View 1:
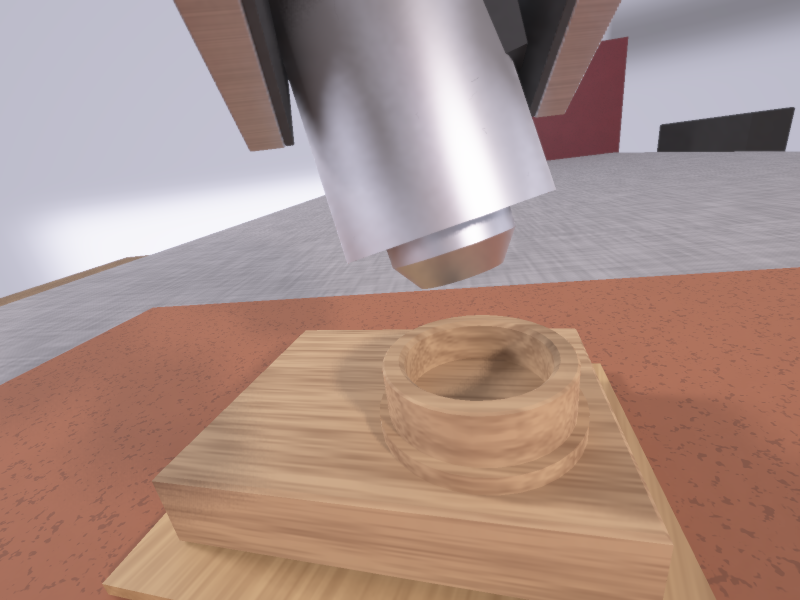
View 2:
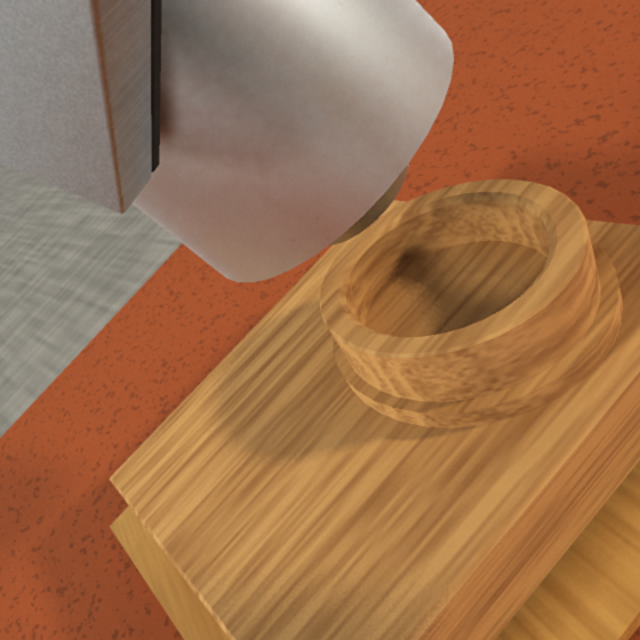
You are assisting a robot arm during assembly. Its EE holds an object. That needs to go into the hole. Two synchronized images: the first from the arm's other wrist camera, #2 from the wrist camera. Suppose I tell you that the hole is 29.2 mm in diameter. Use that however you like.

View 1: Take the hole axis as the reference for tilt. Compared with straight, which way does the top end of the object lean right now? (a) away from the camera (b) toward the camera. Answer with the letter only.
a

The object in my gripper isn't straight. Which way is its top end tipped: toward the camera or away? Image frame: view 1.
Away from the camera.

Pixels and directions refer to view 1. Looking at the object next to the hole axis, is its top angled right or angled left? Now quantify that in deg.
14° left

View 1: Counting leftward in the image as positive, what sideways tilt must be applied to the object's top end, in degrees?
-14°

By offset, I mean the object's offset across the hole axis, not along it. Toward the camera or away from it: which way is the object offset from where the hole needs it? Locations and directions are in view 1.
Away
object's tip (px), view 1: x=461, y=274
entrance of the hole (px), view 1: x=475, y=352
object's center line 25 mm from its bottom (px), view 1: x=421, y=153
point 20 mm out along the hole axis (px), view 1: x=470, y=255
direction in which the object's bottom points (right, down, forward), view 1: [0.33, 0.93, 0.14]
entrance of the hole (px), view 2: x=435, y=260
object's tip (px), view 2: x=355, y=195
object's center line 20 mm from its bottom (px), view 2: x=260, y=110
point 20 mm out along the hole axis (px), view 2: x=389, y=154
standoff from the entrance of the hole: 14.4 mm
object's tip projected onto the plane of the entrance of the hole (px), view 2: x=389, y=264
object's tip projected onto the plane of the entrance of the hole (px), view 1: x=465, y=337
